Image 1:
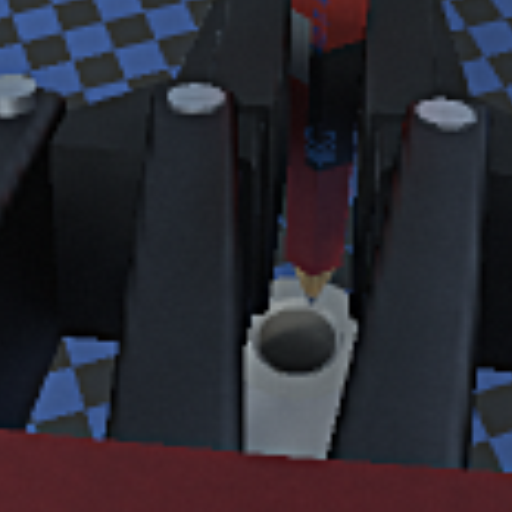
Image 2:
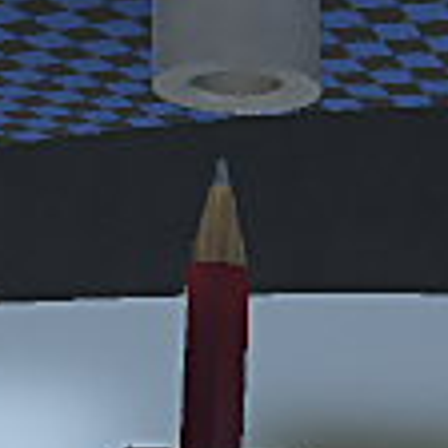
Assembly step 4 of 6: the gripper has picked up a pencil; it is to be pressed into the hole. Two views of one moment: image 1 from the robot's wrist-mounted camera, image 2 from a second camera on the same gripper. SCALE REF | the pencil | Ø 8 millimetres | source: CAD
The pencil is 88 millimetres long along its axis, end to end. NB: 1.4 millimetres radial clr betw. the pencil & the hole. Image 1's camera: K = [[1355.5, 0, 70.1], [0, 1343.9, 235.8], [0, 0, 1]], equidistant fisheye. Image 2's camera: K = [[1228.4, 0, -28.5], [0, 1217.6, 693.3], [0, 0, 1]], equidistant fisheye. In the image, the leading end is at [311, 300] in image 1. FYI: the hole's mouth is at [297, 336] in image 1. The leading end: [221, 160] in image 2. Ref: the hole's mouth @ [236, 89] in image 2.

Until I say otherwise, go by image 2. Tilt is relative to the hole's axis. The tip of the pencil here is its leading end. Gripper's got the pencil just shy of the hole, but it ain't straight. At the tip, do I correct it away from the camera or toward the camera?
Toward
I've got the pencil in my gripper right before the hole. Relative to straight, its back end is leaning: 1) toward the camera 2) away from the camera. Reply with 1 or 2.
1
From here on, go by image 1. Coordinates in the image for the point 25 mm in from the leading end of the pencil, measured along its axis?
[318, 202]
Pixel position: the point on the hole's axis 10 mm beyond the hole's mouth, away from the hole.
[299, 296]
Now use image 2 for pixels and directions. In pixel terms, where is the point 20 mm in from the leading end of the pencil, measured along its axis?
[216, 320]
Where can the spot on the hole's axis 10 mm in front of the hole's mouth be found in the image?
[235, 167]
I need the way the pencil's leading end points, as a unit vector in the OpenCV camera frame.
[0.07, -1.00, -0.07]
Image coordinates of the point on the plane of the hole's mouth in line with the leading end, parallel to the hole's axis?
[222, 88]
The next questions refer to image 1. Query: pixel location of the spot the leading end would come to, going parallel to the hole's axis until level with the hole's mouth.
[309, 338]
